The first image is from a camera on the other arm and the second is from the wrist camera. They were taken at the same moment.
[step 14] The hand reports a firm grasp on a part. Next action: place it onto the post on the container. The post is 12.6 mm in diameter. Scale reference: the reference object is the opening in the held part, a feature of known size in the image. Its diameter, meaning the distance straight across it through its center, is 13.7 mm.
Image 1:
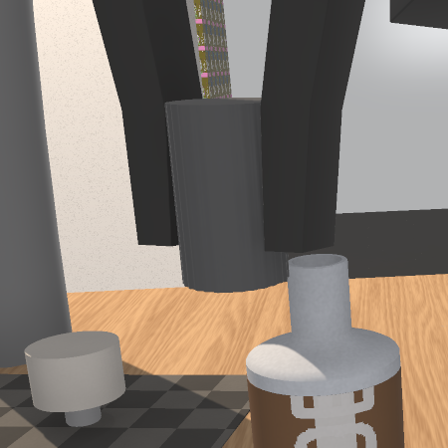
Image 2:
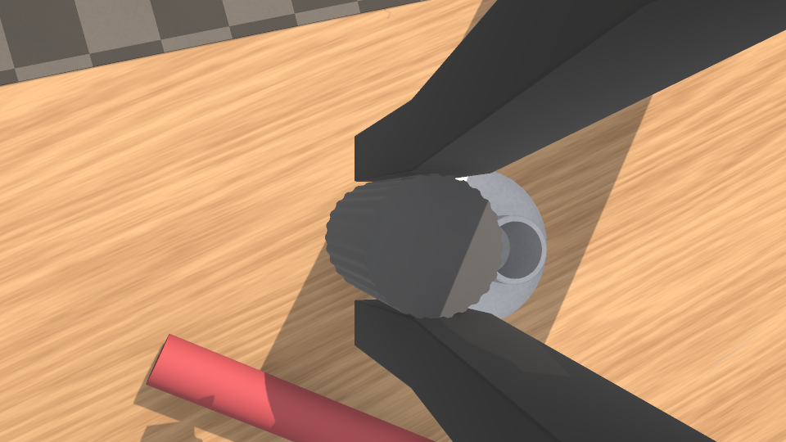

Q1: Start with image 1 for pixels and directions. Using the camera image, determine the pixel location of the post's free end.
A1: [316, 260]
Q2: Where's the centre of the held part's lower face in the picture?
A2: [236, 278]
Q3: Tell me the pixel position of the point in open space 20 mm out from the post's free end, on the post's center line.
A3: [309, 162]
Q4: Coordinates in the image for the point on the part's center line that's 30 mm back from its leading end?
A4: [222, 108]
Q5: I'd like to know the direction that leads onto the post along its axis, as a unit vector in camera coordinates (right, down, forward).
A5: [0.03, 0.96, 0.27]
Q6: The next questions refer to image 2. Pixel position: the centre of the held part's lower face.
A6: [380, 237]
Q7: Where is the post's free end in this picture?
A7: [515, 250]
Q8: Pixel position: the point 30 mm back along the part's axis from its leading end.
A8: [432, 246]
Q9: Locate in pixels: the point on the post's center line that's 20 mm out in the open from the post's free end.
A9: [568, 254]
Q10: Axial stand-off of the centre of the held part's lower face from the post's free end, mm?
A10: 2.4 mm
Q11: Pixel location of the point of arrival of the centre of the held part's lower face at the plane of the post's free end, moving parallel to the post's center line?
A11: [376, 236]
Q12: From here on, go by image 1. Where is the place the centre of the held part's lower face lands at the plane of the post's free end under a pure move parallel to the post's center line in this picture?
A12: [237, 291]
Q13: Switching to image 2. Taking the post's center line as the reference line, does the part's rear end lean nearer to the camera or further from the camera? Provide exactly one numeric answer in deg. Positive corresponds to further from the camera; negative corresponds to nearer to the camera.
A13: -0.5
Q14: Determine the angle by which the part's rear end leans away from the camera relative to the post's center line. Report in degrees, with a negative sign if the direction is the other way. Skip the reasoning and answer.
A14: -0.5
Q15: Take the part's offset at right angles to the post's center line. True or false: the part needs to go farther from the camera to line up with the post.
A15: True
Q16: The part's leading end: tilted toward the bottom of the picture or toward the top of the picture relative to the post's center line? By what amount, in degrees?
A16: up, 1.4°
